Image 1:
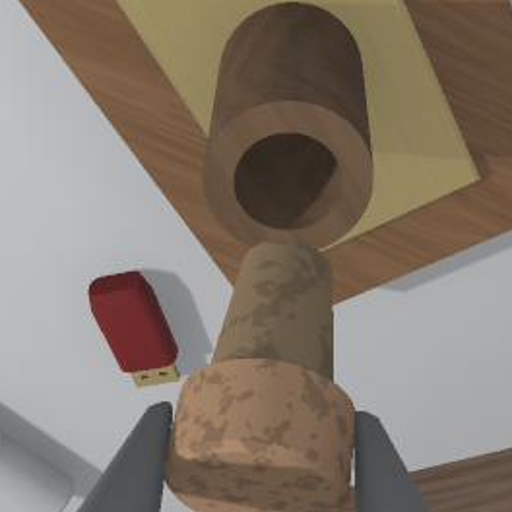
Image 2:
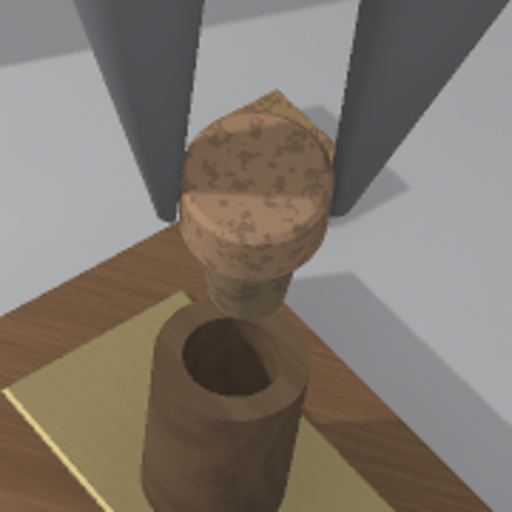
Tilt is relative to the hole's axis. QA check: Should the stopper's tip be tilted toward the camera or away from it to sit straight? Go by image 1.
The tip should be tilted 12° away from the camera.
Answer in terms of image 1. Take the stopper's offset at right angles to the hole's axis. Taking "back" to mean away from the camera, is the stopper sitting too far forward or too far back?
too far back
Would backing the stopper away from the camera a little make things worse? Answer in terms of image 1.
Yes
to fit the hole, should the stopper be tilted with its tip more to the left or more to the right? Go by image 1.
left
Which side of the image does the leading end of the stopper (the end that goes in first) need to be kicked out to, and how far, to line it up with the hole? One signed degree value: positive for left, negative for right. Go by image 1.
5°
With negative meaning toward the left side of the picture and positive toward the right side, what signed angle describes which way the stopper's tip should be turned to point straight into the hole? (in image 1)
-5°
